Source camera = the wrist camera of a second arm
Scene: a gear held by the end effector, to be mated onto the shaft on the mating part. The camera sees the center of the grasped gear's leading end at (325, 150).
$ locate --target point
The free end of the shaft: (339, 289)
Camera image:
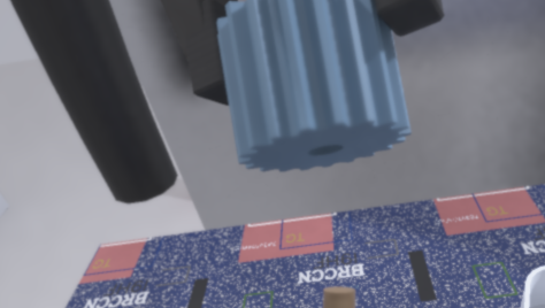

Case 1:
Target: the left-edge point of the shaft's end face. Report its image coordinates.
(323, 289)
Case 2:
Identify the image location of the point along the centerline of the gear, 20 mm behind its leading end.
(304, 34)
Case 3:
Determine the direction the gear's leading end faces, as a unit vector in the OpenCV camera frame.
[0.17, 0.98, -0.06]
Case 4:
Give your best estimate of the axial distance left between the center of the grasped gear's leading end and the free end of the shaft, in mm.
23 mm
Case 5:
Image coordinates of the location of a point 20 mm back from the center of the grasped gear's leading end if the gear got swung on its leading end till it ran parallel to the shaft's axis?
(327, 27)
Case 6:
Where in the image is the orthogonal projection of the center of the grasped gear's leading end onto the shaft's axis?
(341, 149)
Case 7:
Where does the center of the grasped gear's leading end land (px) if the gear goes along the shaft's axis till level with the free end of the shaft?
(323, 287)
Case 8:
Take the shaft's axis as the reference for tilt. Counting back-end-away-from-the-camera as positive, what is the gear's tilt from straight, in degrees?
6 degrees
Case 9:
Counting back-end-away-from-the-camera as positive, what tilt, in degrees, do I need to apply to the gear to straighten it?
-6 degrees
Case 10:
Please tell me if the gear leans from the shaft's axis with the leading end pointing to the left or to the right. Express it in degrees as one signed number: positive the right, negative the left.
11
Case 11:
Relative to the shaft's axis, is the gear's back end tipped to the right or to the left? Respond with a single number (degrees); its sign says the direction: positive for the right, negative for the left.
-11
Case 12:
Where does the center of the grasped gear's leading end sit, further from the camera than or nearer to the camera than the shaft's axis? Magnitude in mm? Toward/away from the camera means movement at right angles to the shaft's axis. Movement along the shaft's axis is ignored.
further, 1 mm
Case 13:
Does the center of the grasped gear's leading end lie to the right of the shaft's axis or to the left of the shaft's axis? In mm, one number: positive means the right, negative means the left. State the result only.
-3
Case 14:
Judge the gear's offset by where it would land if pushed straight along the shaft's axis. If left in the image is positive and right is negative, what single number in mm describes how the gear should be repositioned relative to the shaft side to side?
-3 mm
